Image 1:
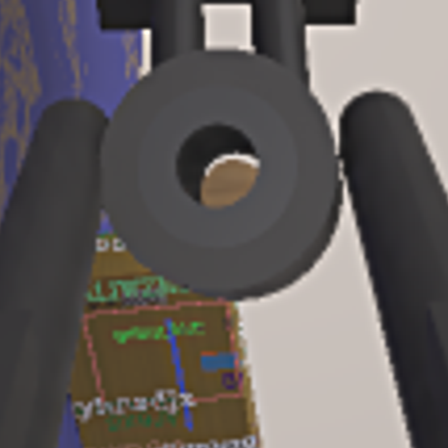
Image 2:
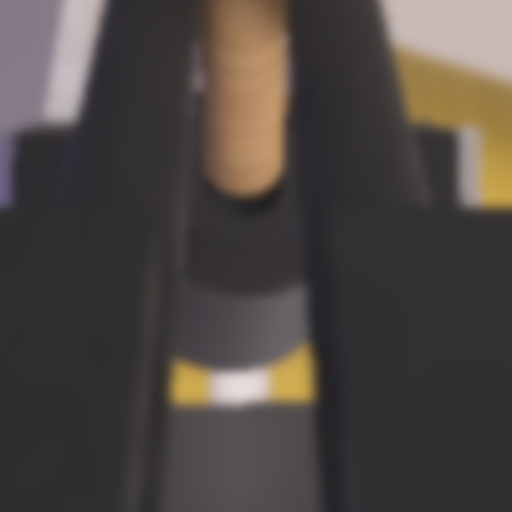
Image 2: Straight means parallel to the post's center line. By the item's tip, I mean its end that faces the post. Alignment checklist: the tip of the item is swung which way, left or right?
right
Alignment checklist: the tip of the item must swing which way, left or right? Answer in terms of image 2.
left
